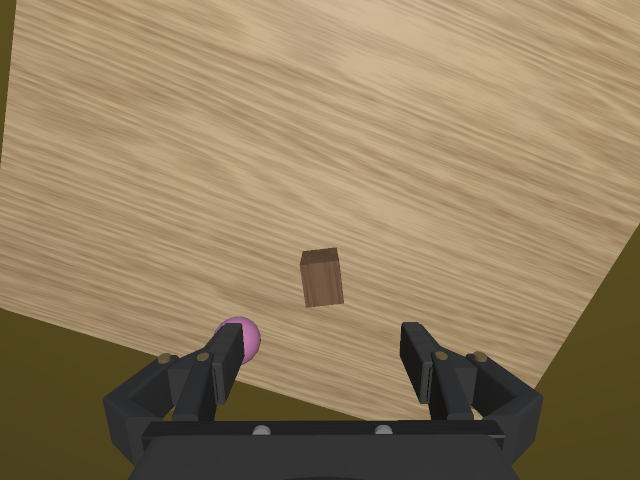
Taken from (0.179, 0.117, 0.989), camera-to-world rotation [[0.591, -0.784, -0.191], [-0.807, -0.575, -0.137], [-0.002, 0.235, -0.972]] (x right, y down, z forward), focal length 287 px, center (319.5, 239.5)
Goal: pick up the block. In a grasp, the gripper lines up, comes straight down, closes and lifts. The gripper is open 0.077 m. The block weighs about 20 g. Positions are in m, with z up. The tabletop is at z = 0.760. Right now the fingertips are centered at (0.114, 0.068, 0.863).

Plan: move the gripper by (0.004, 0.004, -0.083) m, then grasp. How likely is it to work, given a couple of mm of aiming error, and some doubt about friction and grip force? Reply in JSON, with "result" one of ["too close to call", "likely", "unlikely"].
{"result": "likely"}

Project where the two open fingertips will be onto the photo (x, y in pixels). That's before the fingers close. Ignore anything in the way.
(270, 272) and (370, 271)
